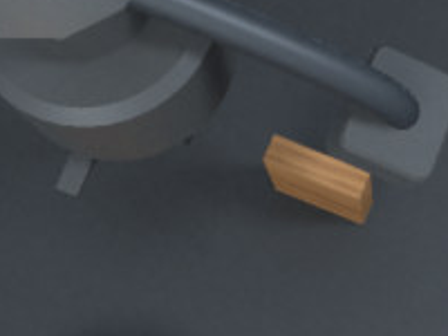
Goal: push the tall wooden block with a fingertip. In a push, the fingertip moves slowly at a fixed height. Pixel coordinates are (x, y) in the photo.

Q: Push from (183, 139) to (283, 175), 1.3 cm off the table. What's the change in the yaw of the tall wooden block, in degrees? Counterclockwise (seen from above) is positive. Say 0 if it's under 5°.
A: 0

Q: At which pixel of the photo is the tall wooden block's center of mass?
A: (320, 181)

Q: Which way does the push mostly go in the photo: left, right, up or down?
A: right
